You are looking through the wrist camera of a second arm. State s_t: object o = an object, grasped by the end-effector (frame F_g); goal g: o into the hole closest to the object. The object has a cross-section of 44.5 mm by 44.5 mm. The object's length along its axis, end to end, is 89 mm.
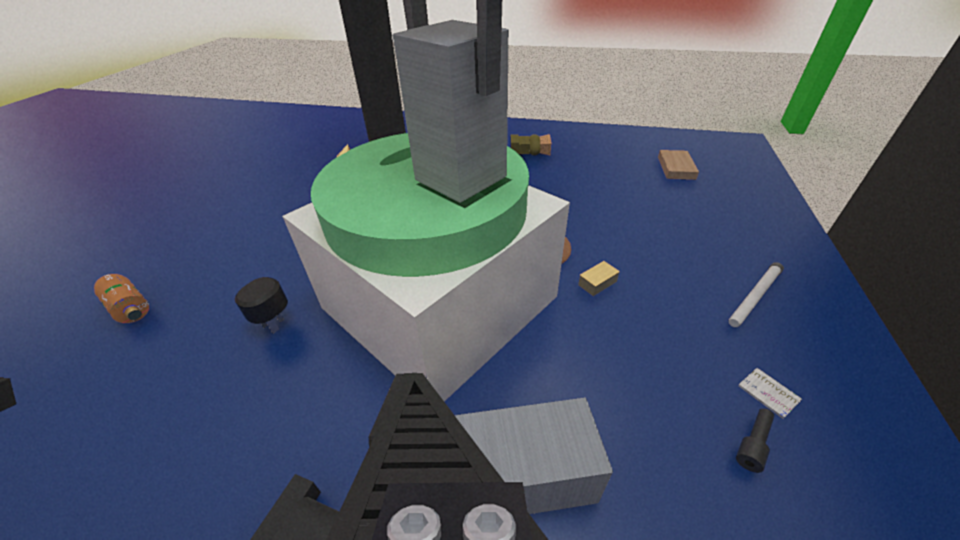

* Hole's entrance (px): (464, 182)
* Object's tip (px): (460, 178)
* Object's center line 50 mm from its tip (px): (455, 104)
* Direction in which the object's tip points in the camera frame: [0.03, 0.75, 0.66]
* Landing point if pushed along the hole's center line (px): (461, 180)
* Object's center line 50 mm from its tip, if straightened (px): (455, 104)
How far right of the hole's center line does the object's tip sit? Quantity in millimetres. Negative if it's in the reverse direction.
-2.1
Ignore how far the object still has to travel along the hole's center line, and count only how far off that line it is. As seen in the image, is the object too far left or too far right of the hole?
Too far left
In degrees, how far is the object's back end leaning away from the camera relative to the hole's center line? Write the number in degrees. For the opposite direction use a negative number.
0
